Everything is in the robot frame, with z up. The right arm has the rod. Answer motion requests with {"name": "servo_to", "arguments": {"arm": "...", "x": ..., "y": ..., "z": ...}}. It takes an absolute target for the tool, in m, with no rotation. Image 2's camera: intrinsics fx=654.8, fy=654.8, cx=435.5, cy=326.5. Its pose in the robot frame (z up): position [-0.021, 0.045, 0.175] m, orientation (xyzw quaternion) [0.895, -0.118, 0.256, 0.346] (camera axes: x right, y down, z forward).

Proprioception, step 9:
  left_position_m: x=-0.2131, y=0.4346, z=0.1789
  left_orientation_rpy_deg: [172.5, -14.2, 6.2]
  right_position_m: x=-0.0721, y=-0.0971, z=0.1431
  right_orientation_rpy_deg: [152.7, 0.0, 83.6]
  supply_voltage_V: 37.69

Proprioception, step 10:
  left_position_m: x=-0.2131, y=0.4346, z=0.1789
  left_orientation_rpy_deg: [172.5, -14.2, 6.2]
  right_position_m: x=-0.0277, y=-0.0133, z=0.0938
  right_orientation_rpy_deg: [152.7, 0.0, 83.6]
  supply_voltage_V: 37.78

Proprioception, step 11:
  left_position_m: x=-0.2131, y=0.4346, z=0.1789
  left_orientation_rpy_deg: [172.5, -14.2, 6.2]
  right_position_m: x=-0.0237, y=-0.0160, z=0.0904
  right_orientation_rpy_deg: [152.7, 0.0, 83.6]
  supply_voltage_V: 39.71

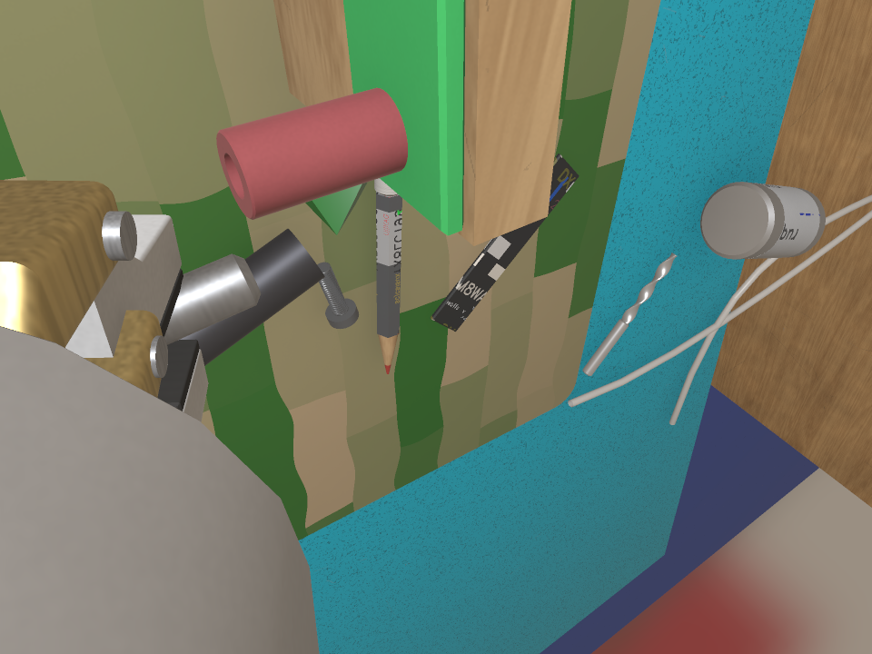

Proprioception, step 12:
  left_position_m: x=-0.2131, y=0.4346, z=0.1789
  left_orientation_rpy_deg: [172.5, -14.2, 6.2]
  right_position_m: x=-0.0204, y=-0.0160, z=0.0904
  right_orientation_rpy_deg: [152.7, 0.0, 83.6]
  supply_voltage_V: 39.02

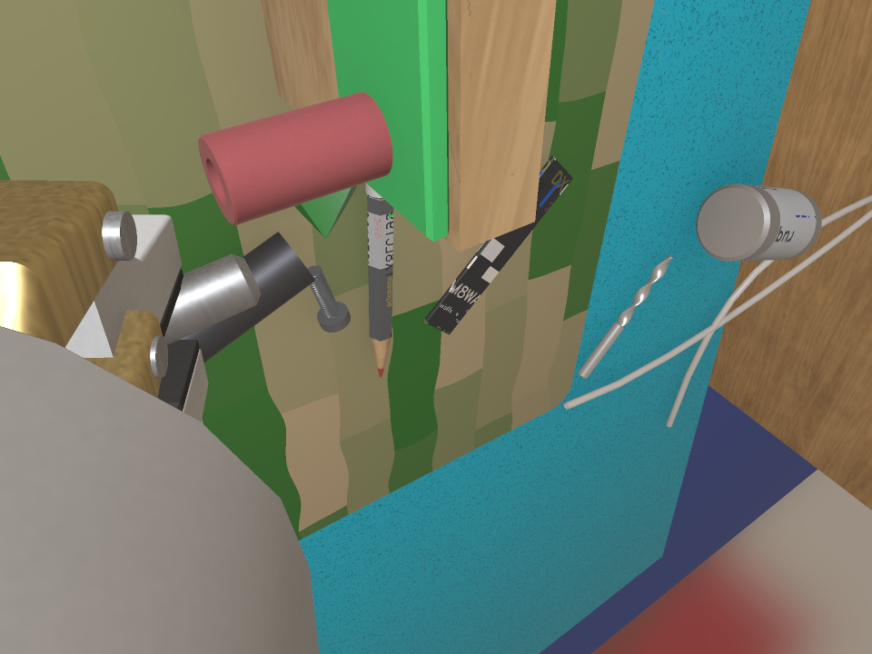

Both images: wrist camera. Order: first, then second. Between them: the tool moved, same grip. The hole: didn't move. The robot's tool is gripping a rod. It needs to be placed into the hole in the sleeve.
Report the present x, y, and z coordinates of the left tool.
x=-0.2131, y=0.4346, z=0.1789
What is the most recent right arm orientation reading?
[152.7, 0.0, 83.6]
